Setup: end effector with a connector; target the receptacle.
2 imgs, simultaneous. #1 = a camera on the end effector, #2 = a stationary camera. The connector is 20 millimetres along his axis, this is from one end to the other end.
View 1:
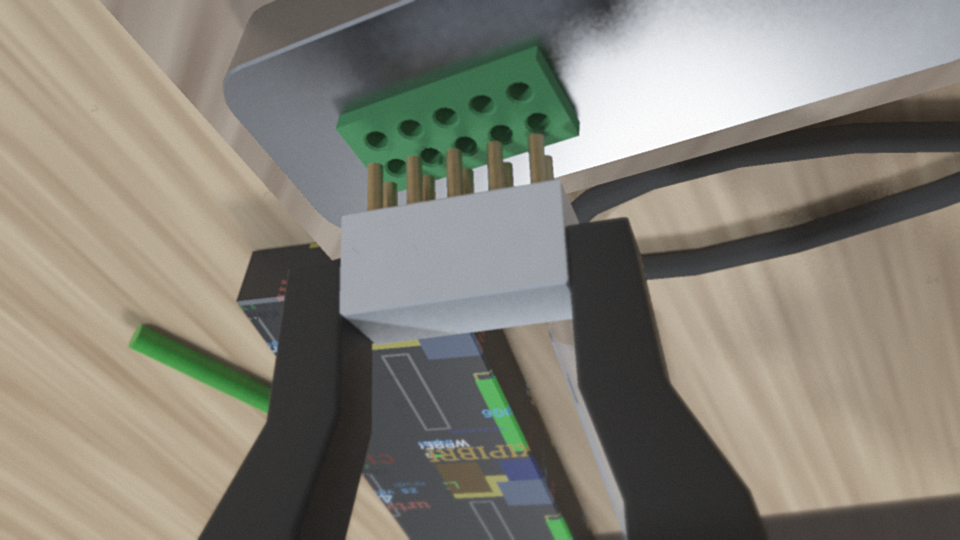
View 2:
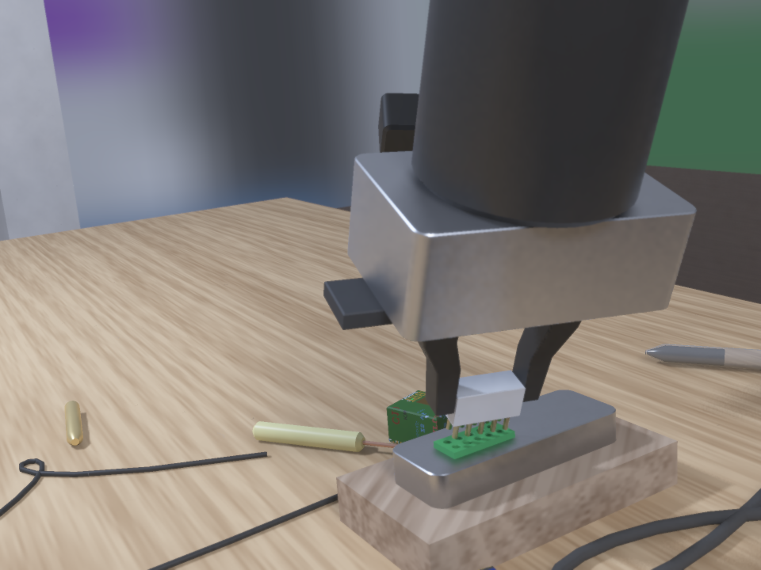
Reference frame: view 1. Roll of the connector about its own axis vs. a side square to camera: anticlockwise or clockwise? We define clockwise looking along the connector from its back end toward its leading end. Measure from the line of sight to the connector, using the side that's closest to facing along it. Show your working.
Across its leading end, its midline runs from [375, 177] to [548, 147]
Square to the camera, that would run from [369, 165] to [549, 159]
So it's rolled about 16° anticlockwise
So: anticlockwise
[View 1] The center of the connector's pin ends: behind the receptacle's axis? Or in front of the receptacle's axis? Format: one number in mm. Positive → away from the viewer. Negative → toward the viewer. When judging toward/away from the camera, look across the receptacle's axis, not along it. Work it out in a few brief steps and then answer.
View 1: leading end at [460, 162], receptacle at [456, 132]
View 2: leading end at [477, 428], receptacle at [474, 436]
Let g be the gap along the axis, d the offset away from view 1's camera, and s the offset to the right in view 1
s ≈ 1.1 mm
In view 1 it looks 3.5 mm out along the axis: 0.68 g + 0.74 d = 3.5
In view 2 it looks 2.9 mm out along the axis: 0.91 g - 0.41 d + 0.01 s = 2.9
Solving: g = 3.8 mm, d = 1.3 mm
So: 1.3
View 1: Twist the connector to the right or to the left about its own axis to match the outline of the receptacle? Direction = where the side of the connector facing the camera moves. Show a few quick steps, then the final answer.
Across its leading end, its midline runs from [375, 177] to [548, 147]
Matched to the receptacle, that would run from [384, 185] to [541, 137]
So it's rolled about 12° to the right
So: left
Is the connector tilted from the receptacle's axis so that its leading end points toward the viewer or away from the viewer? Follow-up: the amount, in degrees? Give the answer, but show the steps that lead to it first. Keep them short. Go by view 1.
If it were straight, the connector would be seen about 44° from end-on
It's seen about 60° from end-on
Its back end leans 60 - 44 = 16° away from the viewer, so its leading end points toward the viewer
So: 16° toward
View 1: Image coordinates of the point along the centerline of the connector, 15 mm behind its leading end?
[463, 273]
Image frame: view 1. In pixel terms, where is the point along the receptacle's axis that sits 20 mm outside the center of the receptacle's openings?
[434, 252]
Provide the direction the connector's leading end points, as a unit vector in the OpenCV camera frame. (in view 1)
[-0.04, -0.91, 0.40]
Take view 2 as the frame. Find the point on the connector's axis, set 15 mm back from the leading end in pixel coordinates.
[483, 395]
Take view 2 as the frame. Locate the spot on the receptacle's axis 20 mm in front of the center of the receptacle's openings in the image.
[471, 385]
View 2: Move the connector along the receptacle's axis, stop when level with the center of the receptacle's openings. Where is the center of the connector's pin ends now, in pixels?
[477, 437]
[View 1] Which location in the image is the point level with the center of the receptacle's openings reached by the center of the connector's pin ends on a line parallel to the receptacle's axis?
[463, 141]
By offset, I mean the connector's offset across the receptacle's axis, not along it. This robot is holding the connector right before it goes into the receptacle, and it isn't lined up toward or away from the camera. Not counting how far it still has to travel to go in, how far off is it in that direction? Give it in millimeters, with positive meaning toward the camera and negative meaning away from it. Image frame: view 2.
+1.3 mm
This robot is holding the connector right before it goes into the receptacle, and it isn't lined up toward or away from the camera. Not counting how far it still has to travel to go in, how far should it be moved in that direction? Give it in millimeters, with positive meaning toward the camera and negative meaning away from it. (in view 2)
-1.3 mm
